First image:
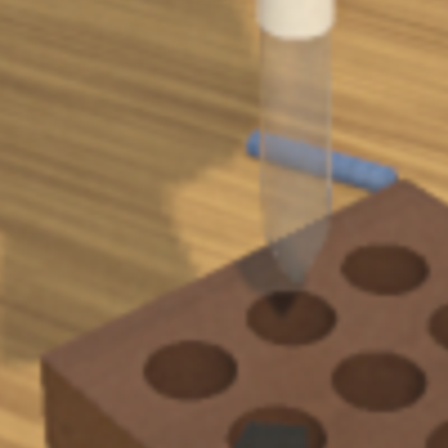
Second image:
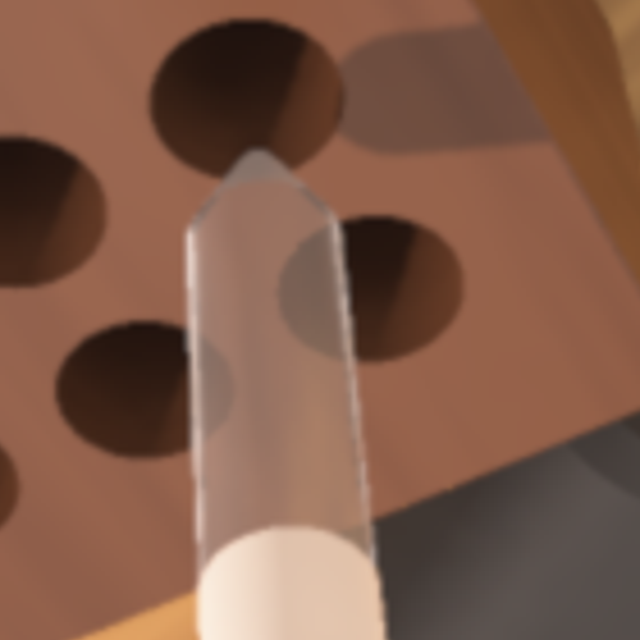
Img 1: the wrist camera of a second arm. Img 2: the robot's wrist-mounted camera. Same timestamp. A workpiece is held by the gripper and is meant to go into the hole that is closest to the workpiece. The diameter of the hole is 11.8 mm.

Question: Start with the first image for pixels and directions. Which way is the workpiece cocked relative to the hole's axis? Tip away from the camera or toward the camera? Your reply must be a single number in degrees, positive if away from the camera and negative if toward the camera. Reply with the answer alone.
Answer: 0
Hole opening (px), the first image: (291, 317)
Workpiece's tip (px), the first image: (295, 277)
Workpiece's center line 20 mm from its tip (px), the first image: (295, 143)
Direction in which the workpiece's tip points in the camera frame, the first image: [0.02, 0.86, 0.51]
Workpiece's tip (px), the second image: (257, 166)
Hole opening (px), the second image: (246, 101)
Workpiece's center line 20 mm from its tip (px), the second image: (273, 377)
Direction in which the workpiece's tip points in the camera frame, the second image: [0.04, -0.63, 0.77]
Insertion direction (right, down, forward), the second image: [0.05, -0.63, 0.77]
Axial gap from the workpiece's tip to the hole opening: 6.0 mm
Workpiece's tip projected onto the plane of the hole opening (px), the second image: (254, 109)
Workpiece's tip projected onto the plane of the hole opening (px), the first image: (295, 314)
